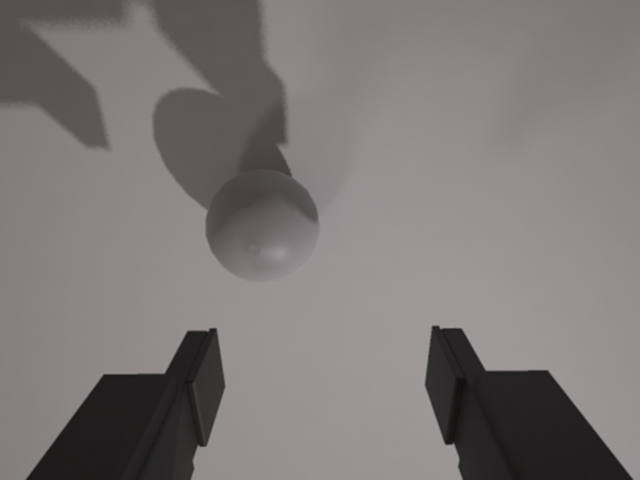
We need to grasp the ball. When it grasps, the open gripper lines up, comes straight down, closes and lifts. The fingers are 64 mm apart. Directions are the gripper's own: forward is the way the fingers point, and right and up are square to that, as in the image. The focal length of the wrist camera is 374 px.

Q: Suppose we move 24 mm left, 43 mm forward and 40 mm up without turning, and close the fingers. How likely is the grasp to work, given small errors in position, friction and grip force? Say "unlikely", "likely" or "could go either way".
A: likely

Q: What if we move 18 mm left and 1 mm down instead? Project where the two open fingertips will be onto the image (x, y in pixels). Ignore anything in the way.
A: (163, 360) and (368, 358)

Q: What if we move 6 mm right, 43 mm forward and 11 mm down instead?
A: (263, 309) and (413, 308)

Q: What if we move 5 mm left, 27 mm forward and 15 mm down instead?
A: (231, 340) and (393, 339)

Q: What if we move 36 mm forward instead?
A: (243, 296) and (404, 294)

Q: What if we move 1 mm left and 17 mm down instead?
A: (224, 398) and (418, 396)

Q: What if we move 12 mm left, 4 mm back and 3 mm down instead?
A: (181, 375) and (392, 373)
